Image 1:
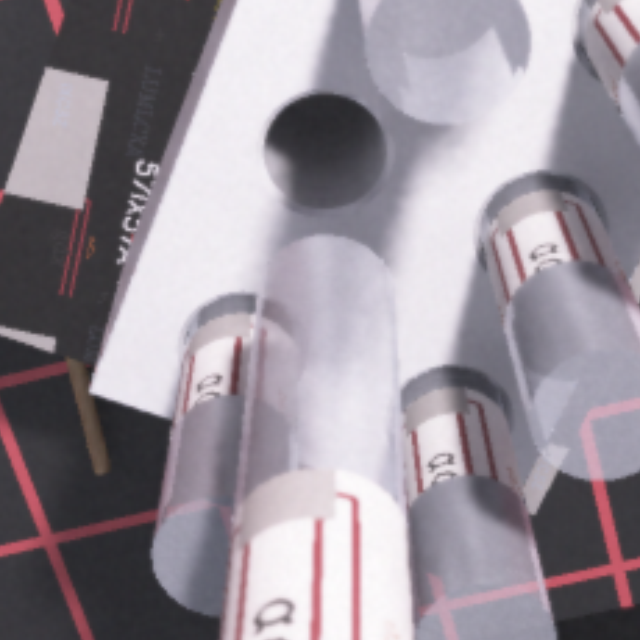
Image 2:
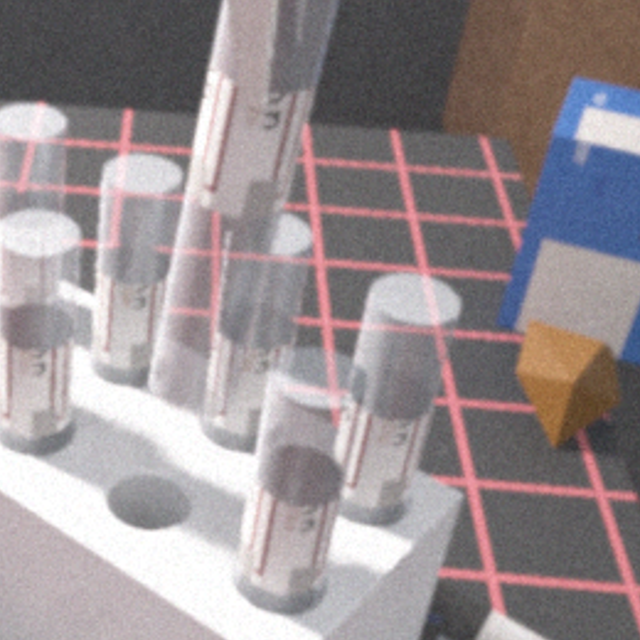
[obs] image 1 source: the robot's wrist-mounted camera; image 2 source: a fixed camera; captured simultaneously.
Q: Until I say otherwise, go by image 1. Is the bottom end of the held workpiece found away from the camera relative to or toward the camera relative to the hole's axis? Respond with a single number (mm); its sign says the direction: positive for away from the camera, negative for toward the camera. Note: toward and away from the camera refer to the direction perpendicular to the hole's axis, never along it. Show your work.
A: Image 1: tip at (326, 292), hole at (324, 154)
Image 2: tip at (191, 391), hole at (148, 499)
Let g be the gap along the axis, d the offset away from image 1's camera, and s the offset to the right in image 1
s ≈ -0.2 mm
In image 1 it looks 19.2 mm out along the axis: 0.35 g + 0.94 d = 19.2
In image 2 it looks 24.6 mm out along the axis: 0.73 g - 0.14 d + 0.67 s = 24.6
Solving: g = 35.3 mm, d = 7.3 mm
Answer: 7.3

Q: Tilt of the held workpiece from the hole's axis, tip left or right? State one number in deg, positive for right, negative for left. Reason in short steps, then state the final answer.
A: Tip at (326, 292)
50 mm back along its center line: (319, 523)
If it were straight, that would be at (330, 492)
The difference has a component of 11.6 px left
At about 9.16 px/mm, that's 11.6 / 9.16 = 1.3 mm
Its rear end leans asin(1.3 / 50) = 1° that way, so its tip points right
Answer: 1

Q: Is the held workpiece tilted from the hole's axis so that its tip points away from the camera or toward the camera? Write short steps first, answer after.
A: If it were straight, the held workpiece would be seen about 26° from end-on
It's seen about 30° from end-on
Its rear end leans 30 - 26 = 4° away from the camera, so its tip points toward the camera
Answer: toward

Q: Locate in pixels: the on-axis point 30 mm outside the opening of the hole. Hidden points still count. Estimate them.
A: (326, 229)

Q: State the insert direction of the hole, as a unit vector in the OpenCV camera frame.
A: [0.00, -0.37, 0.93]

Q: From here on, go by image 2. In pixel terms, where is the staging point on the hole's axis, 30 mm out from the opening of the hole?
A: (158, 402)

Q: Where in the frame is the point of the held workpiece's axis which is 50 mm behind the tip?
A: (234, 202)

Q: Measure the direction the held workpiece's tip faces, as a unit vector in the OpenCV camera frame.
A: [-0.11, 0.74, 0.67]

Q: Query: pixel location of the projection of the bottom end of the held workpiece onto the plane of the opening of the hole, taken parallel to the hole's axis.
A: (177, 507)

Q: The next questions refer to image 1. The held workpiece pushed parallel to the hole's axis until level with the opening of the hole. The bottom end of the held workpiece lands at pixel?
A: (324, 196)
